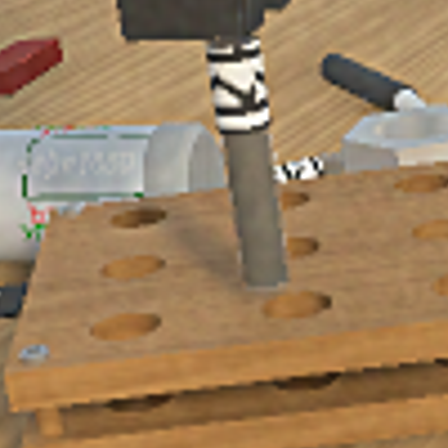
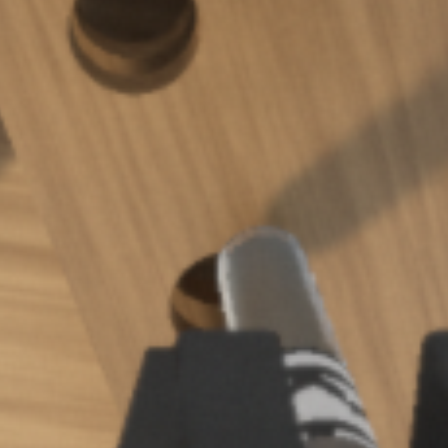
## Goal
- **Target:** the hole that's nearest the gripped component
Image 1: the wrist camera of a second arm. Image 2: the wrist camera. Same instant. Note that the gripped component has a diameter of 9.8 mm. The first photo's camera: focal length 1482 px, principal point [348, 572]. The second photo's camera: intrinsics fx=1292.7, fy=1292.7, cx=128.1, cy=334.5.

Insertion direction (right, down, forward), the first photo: [0.10, 0.85, 0.52]
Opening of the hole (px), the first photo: [296, 305]
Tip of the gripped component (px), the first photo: [267, 284]
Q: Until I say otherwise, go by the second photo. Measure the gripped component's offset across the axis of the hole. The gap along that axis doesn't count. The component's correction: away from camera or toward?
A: Away from the camera.
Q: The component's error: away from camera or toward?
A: Toward the camera.
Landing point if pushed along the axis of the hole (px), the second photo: [258, 253]
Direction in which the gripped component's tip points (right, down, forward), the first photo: [0.11, 0.85, 0.51]
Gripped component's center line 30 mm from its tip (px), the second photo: [297, 392]
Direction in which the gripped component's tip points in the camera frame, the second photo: [-0.02, -0.43, 0.90]
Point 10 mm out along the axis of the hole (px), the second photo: [236, 346]
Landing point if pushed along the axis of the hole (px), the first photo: [269, 299]
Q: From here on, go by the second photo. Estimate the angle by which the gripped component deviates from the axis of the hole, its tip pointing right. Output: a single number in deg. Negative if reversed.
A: -1
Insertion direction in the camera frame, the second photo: [-0.01, -0.44, 0.90]
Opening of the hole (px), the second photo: [229, 306]
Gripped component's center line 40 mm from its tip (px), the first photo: [237, 76]
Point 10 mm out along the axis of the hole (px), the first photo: [290, 256]
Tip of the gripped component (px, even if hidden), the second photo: [261, 264]
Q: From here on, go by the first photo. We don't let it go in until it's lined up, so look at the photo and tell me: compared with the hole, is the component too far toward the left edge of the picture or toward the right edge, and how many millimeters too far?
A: Toward the left edge, 5.2 mm
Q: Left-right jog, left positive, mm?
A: -5.2 mm
